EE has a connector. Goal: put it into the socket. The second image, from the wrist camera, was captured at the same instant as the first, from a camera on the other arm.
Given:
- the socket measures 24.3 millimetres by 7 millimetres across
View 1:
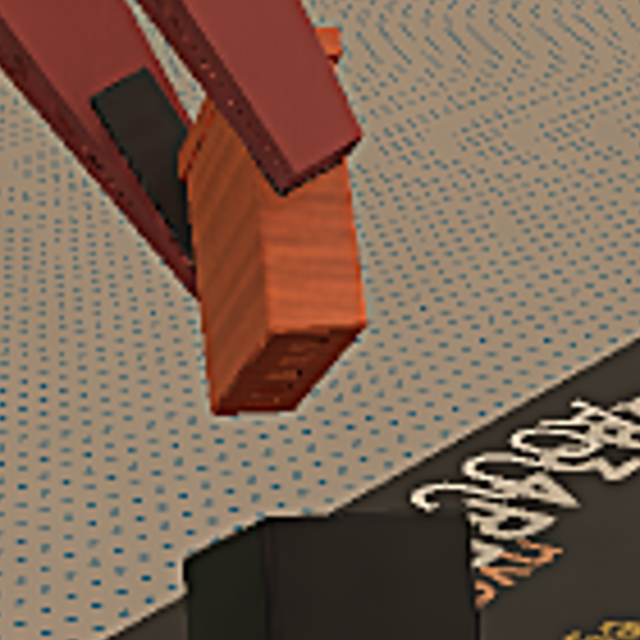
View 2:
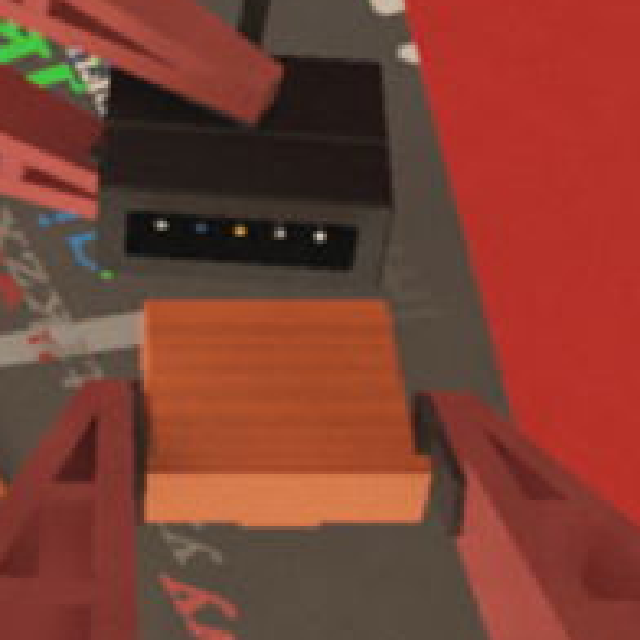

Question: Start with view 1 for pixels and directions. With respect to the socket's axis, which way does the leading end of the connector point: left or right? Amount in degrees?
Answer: 2 degrees right
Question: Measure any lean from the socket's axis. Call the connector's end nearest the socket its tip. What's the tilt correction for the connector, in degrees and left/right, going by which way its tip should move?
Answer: 2° left
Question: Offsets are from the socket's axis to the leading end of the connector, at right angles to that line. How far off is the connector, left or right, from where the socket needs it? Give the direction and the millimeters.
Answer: 1.1 mm left
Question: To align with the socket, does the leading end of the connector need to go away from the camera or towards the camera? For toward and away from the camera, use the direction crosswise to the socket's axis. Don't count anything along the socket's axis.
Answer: towards
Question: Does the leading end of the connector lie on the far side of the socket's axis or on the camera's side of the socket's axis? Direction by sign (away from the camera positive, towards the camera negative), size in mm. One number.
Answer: +2.1
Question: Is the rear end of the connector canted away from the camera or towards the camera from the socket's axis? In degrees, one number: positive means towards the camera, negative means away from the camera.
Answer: -5
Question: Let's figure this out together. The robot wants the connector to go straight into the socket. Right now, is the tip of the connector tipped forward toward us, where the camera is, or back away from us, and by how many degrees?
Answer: Forward toward us, 5 degrees.
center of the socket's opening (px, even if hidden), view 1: (312, 533)
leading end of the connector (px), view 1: (284, 375)
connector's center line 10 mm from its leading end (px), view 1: (268, 240)
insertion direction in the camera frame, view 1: [0.06, 0.98, -0.21]
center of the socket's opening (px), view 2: (240, 241)
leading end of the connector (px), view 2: (262, 321)
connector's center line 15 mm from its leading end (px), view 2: (278, 443)
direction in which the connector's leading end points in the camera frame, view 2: [-0.01, -0.65, 0.76]
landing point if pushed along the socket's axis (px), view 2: (262, 239)
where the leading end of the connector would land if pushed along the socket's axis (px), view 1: (297, 536)
